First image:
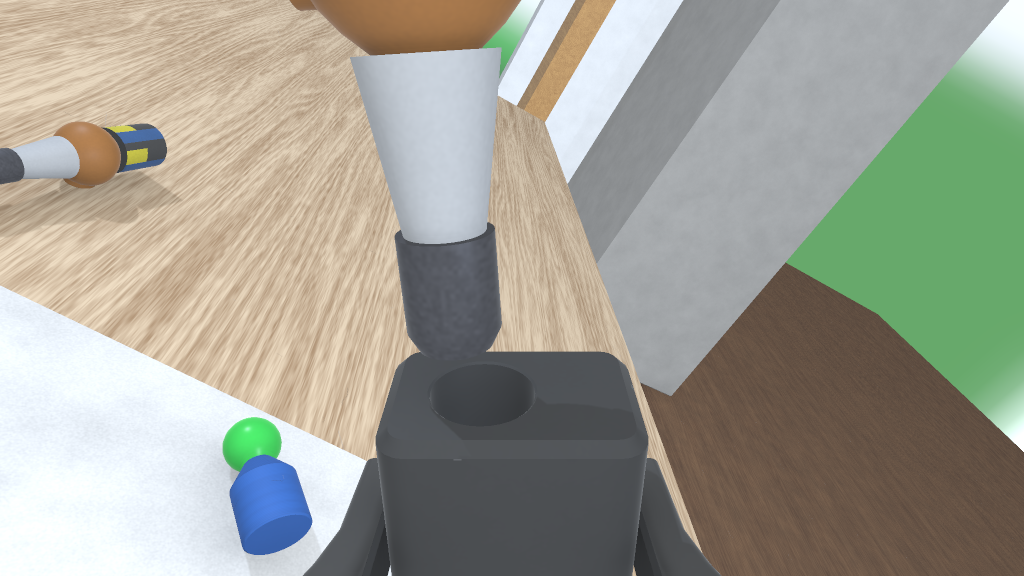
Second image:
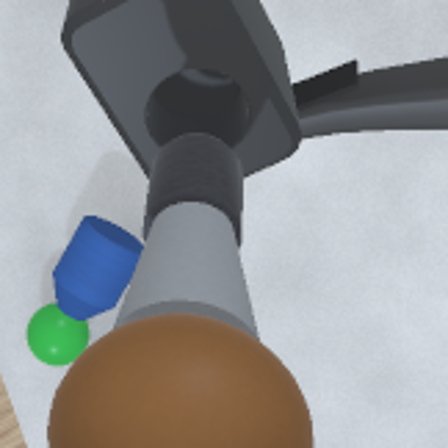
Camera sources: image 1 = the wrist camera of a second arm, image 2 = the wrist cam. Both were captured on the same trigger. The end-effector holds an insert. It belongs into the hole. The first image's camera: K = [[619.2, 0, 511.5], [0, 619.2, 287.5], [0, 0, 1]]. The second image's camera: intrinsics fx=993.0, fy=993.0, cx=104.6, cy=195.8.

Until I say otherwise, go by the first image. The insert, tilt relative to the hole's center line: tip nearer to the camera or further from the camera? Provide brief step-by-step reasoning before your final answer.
Tip at x=456, y=342
30 mm back along its center line: x=432, y=107
If it were straight, that would be at x=445, y=110
The difference has a component of 4.4 px further from the camera
At about 1.61 px/mm, that's 4.4 / 1.61 = 2.7 mm
Its rear end leans asin(2.7 / 30) = 5° that way, so its tip points nearer to the camera
Answer: Nearer
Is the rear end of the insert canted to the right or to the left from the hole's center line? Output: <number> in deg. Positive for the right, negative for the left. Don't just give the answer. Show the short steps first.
Tip at x=456, y=342
30 mm back along its center line: x=432, y=107
If it were straight, that would be at x=445, y=110
The difference has a component of 14.2 px to the left
At about 8.92 px/mm, that's 14.2 / 8.92 = 1.6 mm
Its rear end leans asin(1.6 / 30) = 3° that way, so its tip points to the right
Answer: -3
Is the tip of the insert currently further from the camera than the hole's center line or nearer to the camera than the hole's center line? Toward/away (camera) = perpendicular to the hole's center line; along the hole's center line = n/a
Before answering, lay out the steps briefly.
The first image: tip at x=456, y=342, hole at x=482, y=391
The second image: tip at x=196, y=163, hole at x=197, y=116
Let g be the gap along the axis, d the offset away from the first image's camera, and s the offset to the right in the first image
s ≈ -3.2 mm
In the first image it looks 6.4 mm out along the axis: 0.81 g + 0.58 d + 0.01 s = 6.4
In the second image it looks -0.3 mm across the axis (right is positive): -0.86 d - 0.52 s = -0.3
Solving: g = 6.3 mm, d = 2.3 mm
Answer: Further
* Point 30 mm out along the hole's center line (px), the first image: x=477, y=171
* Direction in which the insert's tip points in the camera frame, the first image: [0.06, 0.93, 0.36]
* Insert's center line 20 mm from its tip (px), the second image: x=190, y=259
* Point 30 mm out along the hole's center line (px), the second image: x=200, y=237
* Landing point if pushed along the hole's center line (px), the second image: x=196, y=140
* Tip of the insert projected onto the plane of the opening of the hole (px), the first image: x=458, y=382
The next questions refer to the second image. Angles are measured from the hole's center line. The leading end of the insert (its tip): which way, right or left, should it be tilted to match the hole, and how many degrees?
Left, 3°
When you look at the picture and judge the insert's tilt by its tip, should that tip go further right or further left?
The tip should go further left.
